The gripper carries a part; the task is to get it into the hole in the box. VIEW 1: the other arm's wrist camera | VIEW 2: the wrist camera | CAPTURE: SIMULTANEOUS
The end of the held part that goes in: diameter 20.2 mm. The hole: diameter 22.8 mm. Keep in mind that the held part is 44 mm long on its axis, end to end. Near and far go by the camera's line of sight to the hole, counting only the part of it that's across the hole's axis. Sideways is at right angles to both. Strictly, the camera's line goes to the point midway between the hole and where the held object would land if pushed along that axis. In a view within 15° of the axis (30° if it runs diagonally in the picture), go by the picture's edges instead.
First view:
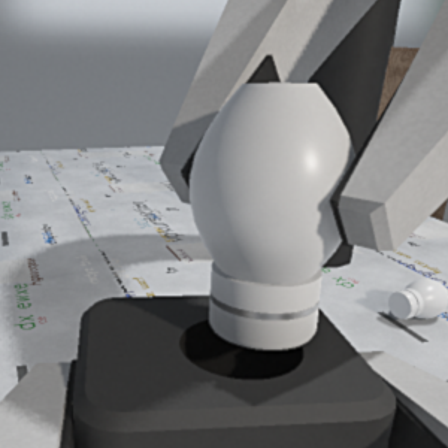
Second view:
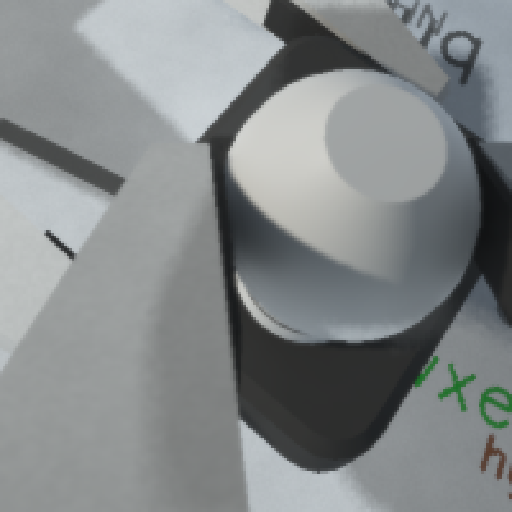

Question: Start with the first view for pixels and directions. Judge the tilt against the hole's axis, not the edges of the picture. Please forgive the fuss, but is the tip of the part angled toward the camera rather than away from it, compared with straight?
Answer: Yes

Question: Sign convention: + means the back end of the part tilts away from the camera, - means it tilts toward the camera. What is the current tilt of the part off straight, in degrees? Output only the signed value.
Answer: +3

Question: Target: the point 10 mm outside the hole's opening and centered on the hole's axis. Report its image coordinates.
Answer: [244, 295]

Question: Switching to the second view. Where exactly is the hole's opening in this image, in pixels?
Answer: [300, 223]

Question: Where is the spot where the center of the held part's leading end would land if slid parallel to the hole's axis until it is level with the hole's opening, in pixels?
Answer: [304, 270]

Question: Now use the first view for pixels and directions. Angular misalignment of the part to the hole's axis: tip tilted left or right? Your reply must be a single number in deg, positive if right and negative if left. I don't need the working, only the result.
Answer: 1

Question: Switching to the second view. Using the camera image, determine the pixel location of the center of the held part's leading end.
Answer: [305, 267]

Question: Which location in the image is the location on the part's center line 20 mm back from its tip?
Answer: [335, 221]

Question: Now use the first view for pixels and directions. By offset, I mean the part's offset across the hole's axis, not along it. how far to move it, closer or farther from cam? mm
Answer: closer, 5.7 mm

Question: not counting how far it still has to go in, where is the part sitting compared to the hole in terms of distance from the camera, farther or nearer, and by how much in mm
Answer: farther, 5.7 mm

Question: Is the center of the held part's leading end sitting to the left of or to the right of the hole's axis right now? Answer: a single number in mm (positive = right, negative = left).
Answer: 3.5

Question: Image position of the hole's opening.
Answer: [240, 345]

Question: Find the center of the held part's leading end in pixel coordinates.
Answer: [261, 326]

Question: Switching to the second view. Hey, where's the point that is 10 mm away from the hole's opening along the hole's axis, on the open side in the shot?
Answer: [309, 198]

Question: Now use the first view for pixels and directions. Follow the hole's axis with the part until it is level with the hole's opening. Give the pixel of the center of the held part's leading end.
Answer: [260, 332]

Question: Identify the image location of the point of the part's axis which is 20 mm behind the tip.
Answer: [268, 225]
